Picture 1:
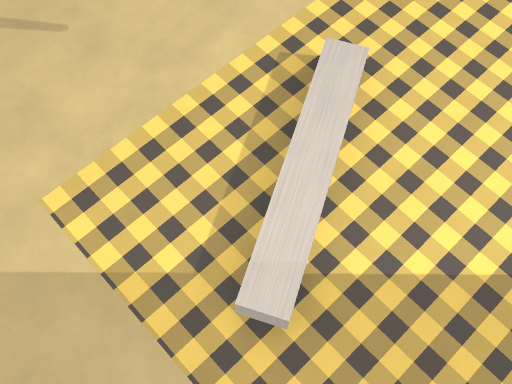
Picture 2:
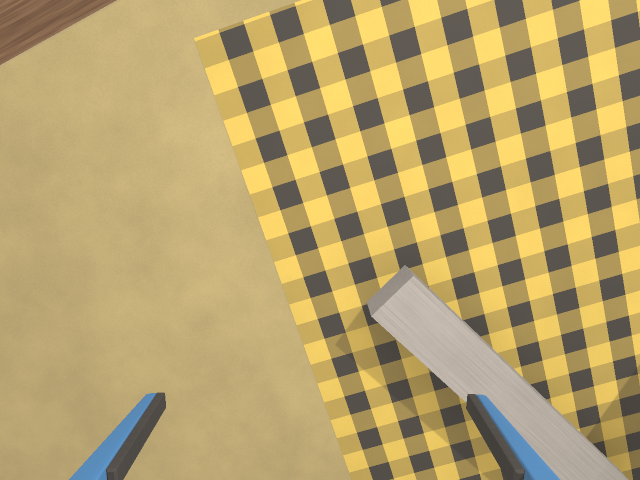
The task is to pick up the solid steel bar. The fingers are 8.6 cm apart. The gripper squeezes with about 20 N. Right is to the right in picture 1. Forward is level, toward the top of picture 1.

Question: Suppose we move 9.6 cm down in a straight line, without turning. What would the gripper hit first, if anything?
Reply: Nothing
